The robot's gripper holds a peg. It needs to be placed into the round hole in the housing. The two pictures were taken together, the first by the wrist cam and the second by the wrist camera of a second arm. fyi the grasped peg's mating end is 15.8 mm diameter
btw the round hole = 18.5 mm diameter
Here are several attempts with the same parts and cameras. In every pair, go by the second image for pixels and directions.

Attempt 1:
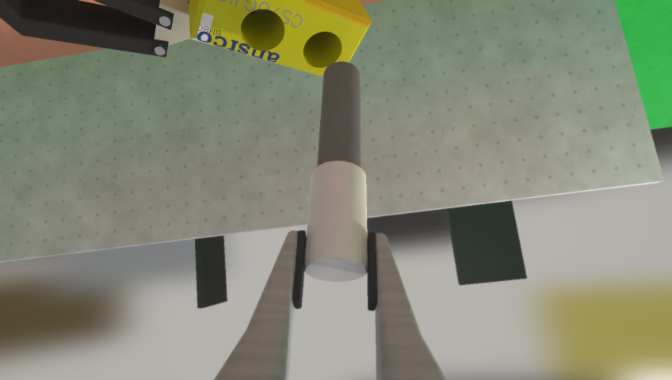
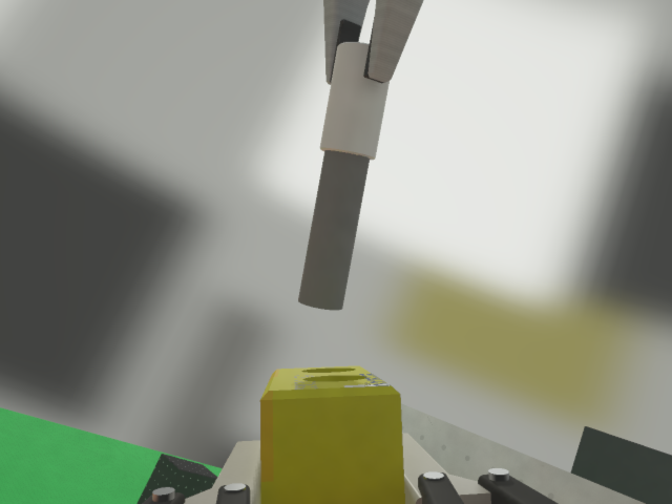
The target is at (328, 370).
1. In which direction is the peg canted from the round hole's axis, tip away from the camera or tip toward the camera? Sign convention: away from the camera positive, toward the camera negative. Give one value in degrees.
+13
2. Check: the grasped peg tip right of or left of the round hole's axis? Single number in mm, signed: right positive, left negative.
-2.4
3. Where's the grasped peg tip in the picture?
(320, 304)
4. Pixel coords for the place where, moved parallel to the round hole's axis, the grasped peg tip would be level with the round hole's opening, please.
(321, 370)
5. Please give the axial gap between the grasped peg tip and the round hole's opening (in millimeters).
22.3

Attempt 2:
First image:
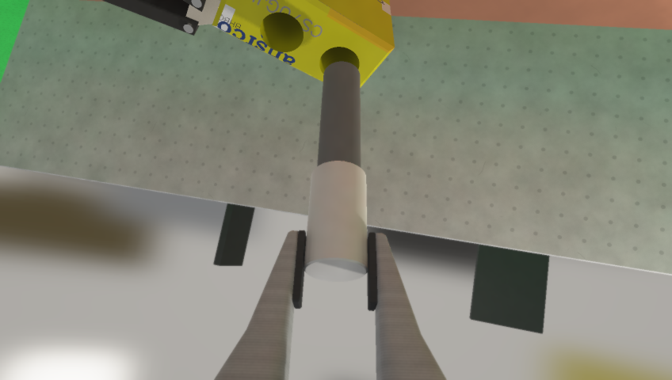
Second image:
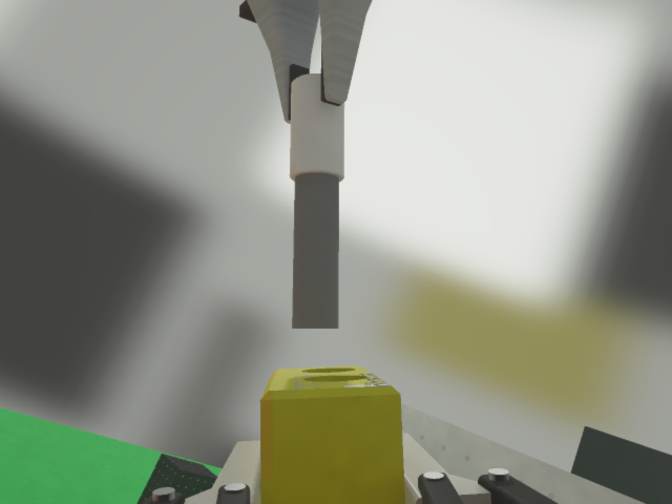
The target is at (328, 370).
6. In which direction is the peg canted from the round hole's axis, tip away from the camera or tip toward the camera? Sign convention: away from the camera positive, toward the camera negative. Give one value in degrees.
-1
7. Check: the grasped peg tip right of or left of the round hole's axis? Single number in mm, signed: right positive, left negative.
-4.3
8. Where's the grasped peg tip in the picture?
(315, 328)
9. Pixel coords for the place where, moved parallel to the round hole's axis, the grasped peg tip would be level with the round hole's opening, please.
(316, 371)
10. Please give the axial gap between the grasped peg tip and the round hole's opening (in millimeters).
14.1

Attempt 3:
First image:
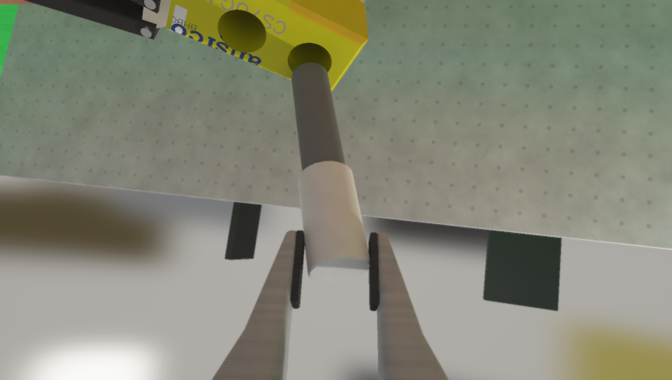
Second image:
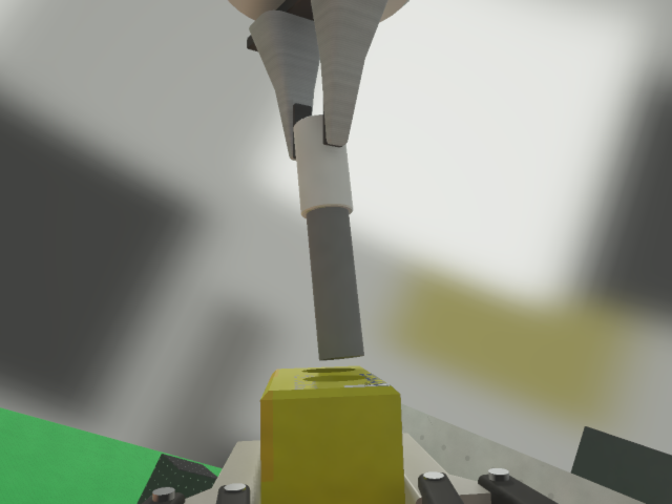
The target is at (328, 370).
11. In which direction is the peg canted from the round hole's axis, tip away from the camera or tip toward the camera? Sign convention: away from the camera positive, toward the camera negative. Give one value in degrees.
-6
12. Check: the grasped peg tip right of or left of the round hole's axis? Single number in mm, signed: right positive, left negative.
+4.5
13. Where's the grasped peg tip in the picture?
(341, 358)
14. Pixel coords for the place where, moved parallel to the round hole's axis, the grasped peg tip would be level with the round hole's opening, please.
(342, 369)
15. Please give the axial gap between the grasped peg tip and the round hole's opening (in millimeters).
3.7

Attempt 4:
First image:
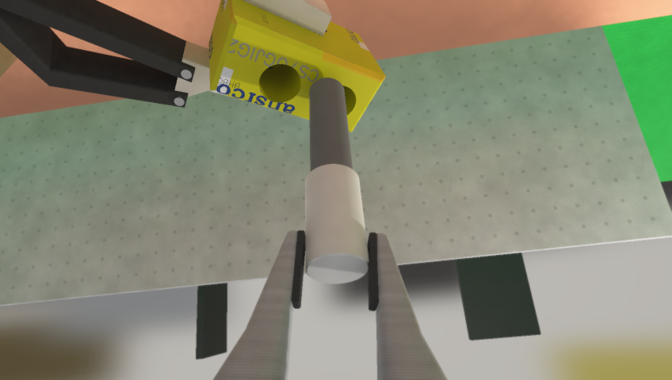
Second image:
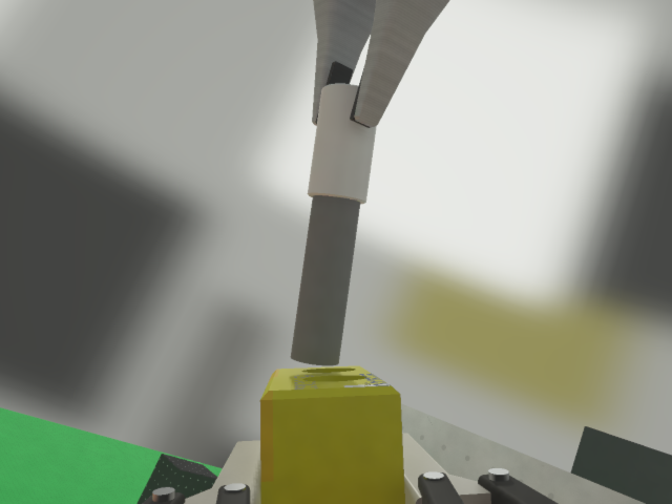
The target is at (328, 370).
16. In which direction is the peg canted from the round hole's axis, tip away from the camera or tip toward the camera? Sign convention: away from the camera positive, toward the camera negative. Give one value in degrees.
+7
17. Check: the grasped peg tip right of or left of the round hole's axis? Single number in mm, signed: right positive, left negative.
-4.6
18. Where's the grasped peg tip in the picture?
(314, 360)
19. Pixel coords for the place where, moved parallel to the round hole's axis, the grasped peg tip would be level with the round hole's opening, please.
(315, 373)
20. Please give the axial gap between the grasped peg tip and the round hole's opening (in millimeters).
4.1

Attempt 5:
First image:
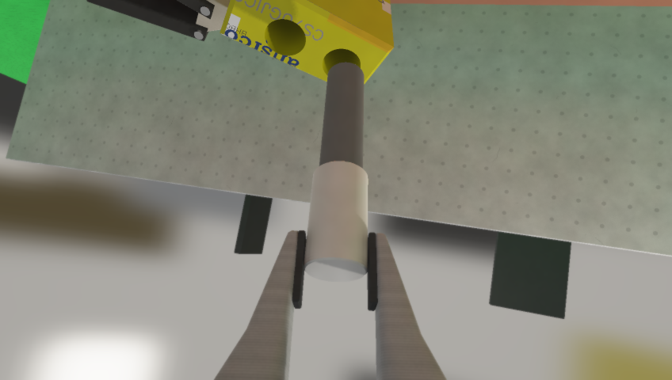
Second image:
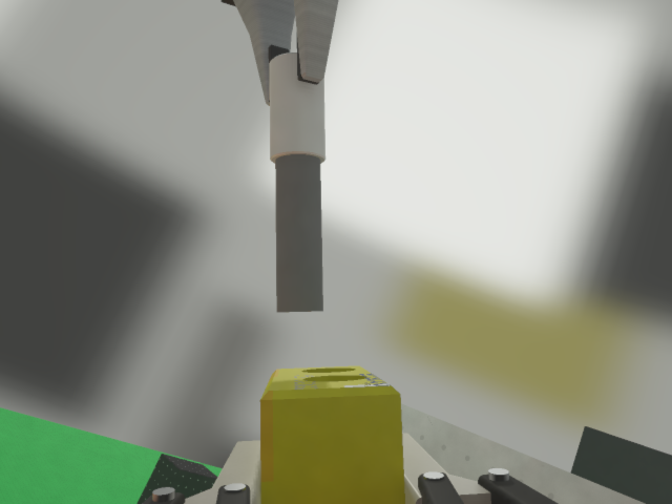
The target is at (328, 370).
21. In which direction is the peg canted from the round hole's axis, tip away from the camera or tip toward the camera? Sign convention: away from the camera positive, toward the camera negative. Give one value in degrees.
+1
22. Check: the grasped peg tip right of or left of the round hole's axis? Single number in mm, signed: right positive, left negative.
-9.3
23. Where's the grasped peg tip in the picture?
(300, 311)
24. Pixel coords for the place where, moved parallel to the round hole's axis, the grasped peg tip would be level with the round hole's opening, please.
(301, 372)
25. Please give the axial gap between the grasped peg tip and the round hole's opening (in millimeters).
19.9

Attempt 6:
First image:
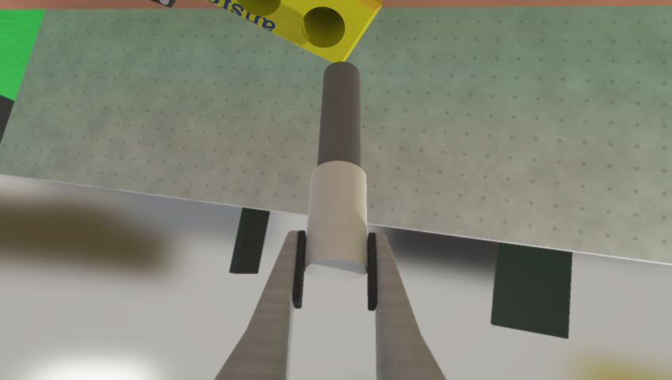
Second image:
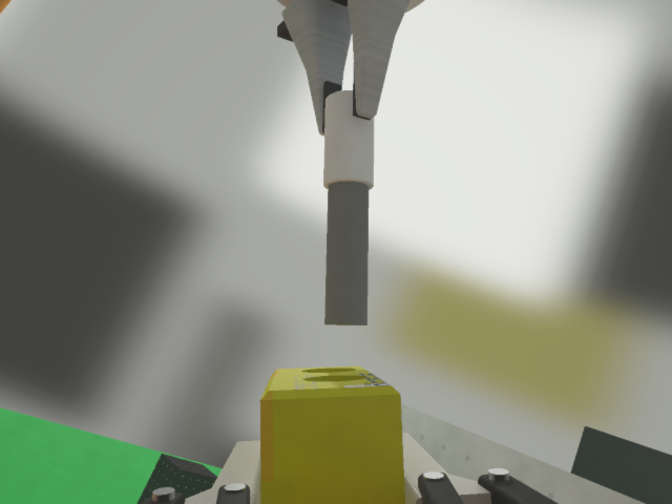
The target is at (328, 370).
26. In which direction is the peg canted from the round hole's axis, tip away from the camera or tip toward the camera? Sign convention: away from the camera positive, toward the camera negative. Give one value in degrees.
-1
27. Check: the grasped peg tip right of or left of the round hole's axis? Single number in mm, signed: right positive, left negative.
+6.5
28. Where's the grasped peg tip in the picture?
(345, 324)
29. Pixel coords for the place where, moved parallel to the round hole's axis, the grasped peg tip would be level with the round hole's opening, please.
(347, 366)
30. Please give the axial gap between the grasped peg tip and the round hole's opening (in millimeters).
14.9
